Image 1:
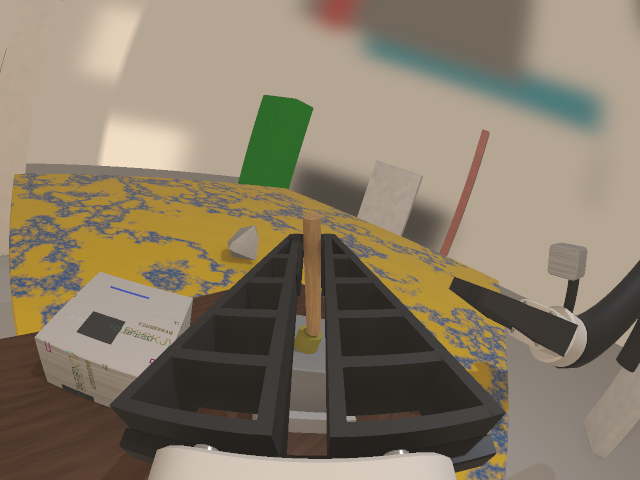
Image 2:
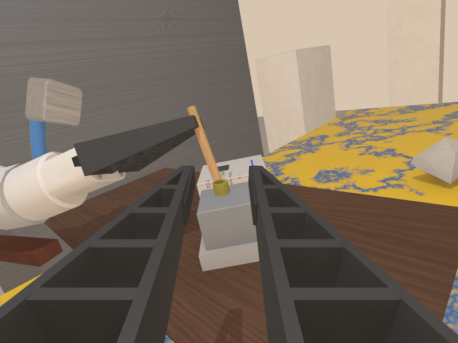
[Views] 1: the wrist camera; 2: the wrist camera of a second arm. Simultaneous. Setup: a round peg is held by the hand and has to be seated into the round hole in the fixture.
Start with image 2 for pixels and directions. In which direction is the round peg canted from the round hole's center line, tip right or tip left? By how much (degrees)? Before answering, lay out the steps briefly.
Tip at (217, 180)
50 mm back along its center line: (198, 129)
If it were straight, that would be at (205, 126)
The difference has a component of 7.2 px left
At about 1.13 px/mm, that's 7.2 / 1.13 = 6.4 mm
Its upper end leans asin(6.4 / 50) = 7° that way, so its tip points right
Final answer: right, 7°

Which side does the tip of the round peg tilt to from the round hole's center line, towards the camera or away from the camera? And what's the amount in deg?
towards, 20°

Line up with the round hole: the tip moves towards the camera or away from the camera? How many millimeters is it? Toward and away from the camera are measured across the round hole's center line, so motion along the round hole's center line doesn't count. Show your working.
Image 2: tip at (217, 180), round hole at (220, 182)
Image 1: tip at (313, 330), round hole at (310, 332)
Let g be the gap along the axis, d the offset away from image 2's camera, and s the offset to the right in image 2
s ≈ -1.8 mm
In image 2 it looks 2.2 mm out along the axis: 0.94 g + 0.33 d = 2.2
In image 1 it looks 1.4 mm across the axis (right is positive): -0.9 d - 0.43 s = 1.4
Solving: g = 2.6 mm, d = -0.7 mm
Final answer: away, 0.7 mm

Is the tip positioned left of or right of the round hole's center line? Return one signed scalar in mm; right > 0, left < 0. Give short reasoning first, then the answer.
Tip at (217, 180), round hole at (220, 182)
Gap along the axis ≈ 2.6 mm
Pushed straight in, it lands at (218, 182)
Its miss has a component of 2.0 px left
Scale that way ≈ 1.09 px/mm
Offset = 2.0 / 1.09 = 1.8 mm
Final answer: -1.8
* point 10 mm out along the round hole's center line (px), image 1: (315, 318)
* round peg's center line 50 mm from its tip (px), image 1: (312, 257)
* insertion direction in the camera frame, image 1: [-0.29, 0.92, 0.26]
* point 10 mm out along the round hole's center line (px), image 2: (217, 172)
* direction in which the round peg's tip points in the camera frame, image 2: [0.34, 0.94, -0.03]
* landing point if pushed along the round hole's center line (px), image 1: (312, 334)
